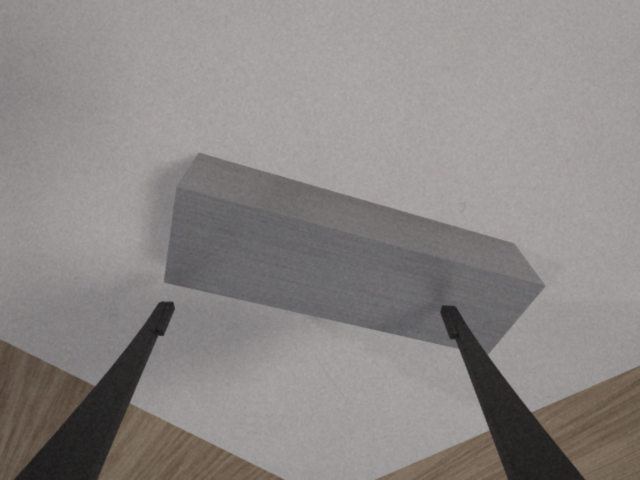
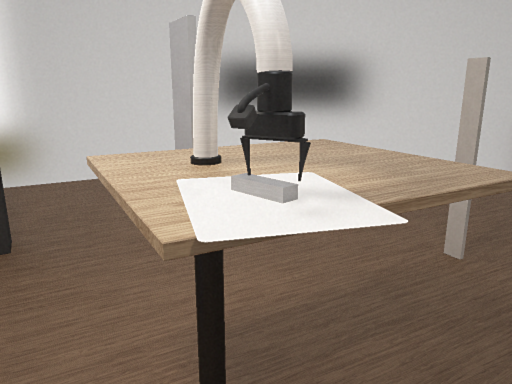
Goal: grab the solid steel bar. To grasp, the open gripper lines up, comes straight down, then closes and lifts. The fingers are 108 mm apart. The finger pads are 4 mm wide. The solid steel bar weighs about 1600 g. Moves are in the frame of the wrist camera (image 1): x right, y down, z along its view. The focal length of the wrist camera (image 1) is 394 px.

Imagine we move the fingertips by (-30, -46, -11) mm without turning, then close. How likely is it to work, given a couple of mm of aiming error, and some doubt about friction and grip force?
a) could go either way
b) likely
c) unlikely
c
